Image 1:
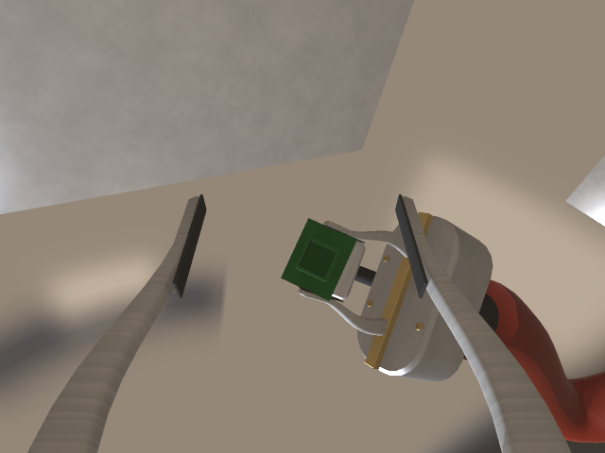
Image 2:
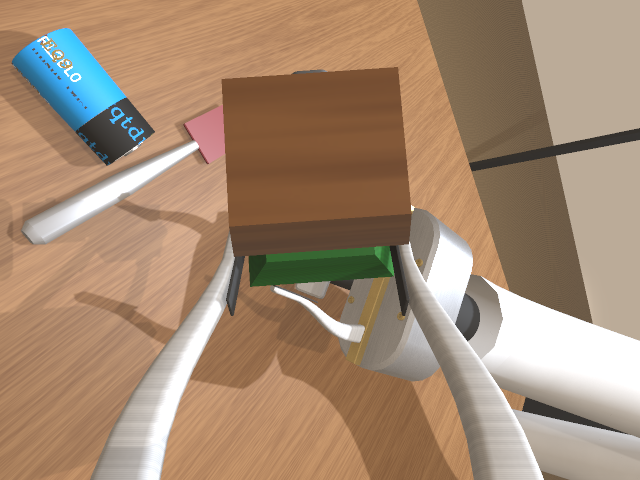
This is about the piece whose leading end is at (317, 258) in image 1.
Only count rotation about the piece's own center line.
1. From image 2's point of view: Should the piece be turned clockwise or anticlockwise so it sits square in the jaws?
Clockwise

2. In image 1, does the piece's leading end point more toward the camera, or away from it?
Toward
